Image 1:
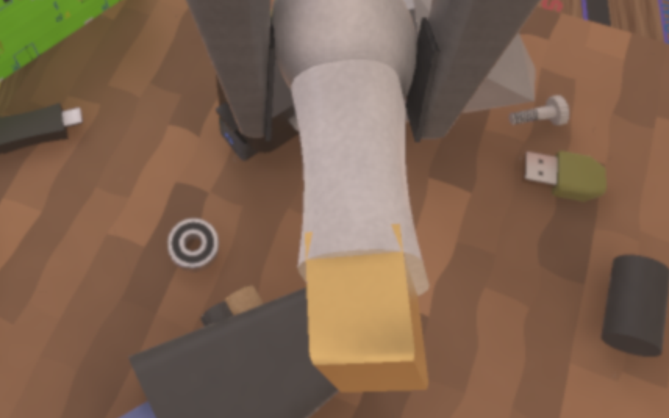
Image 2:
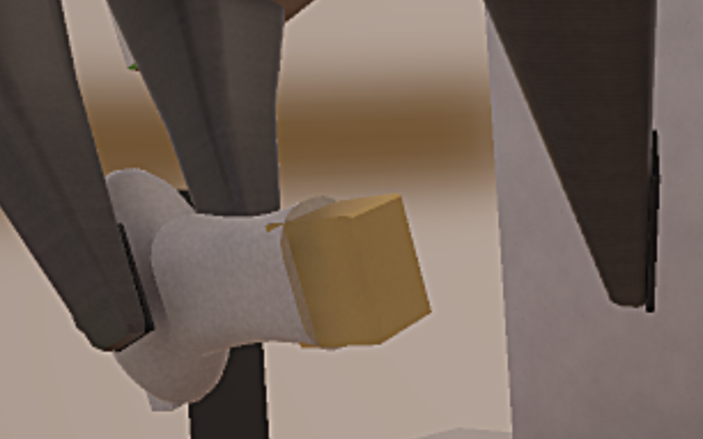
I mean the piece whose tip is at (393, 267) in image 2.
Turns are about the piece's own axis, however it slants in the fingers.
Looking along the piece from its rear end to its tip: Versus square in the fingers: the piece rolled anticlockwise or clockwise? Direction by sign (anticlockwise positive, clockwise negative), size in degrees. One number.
-17
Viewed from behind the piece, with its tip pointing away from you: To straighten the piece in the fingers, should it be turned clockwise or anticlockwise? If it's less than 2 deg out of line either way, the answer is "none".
anticlockwise
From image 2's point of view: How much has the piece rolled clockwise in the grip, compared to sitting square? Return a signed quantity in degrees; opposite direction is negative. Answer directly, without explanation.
-17
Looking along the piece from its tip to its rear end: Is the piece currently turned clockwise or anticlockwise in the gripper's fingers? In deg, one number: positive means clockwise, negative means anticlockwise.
-17
